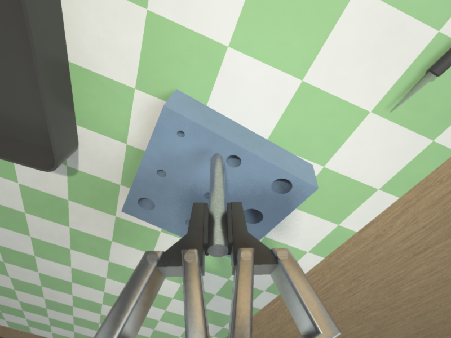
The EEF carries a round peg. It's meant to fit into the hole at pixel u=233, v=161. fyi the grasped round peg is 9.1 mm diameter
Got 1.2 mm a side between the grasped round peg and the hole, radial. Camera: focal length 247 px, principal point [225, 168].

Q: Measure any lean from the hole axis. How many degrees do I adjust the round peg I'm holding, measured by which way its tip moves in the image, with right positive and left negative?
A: 9°
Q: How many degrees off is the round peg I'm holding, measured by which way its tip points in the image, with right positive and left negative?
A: -9°
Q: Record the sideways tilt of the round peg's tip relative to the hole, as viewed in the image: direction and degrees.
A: Left, 9°
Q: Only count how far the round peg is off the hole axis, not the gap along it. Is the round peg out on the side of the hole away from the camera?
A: No
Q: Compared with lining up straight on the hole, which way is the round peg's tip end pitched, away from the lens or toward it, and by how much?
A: Away from the lens, 4°
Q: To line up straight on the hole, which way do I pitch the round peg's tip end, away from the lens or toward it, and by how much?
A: Toward the lens, 4°
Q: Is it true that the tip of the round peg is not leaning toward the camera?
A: Yes
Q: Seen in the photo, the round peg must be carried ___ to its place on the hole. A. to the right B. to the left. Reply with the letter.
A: A
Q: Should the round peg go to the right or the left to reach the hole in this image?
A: The right
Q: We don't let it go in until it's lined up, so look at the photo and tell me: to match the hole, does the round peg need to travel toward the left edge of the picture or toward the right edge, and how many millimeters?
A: Toward the right edge, 12.5 mm
